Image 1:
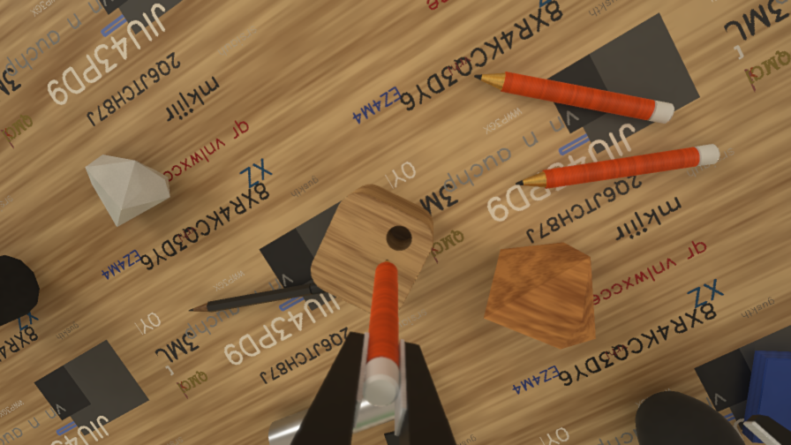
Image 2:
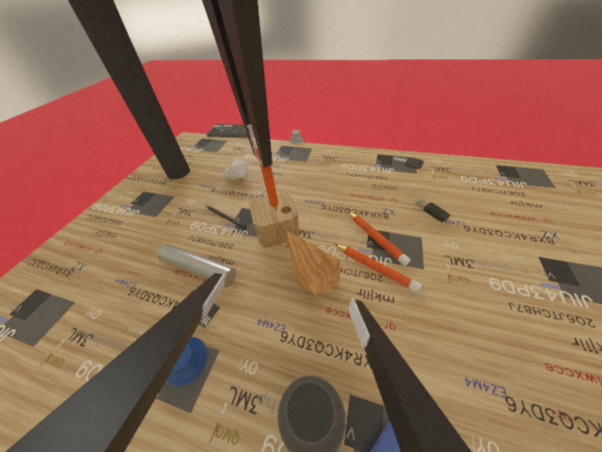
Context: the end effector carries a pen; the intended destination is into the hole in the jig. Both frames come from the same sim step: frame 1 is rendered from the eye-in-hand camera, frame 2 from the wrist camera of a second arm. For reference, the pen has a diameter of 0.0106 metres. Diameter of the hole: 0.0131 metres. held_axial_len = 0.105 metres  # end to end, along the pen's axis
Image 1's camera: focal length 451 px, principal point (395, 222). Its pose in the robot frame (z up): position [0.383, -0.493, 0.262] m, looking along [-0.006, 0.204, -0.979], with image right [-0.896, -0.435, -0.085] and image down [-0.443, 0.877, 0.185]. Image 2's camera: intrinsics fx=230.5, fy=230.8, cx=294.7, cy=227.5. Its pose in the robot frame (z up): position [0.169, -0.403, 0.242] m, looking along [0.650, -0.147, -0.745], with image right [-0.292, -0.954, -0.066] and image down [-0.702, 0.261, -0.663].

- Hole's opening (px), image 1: (399, 238)
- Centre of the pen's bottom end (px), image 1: (387, 260)
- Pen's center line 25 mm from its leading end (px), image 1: (386, 280)
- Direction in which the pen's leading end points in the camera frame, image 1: [0.00, -0.27, 0.96]
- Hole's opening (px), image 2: (286, 209)
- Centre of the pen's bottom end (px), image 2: (276, 211)
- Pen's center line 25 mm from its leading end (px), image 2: (272, 197)
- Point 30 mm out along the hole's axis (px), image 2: (283, 191)
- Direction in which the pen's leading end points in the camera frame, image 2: [0.07, 0.57, 0.82]
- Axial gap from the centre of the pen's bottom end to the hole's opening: 0.001 m
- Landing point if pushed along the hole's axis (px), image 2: (276, 212)
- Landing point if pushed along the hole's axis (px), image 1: (387, 259)
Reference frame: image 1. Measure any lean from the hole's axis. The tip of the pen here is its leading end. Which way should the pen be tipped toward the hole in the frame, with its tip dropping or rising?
dropping
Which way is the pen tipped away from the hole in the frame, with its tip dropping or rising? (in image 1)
rising
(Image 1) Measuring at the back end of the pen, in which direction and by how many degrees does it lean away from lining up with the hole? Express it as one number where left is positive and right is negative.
-5°
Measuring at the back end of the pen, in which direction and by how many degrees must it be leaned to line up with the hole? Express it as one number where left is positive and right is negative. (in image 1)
+5°
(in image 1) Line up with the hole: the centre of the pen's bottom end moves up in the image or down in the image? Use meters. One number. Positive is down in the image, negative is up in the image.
-0.011
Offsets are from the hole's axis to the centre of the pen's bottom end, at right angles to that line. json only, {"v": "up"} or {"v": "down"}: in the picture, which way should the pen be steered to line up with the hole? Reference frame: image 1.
{"v": "up"}
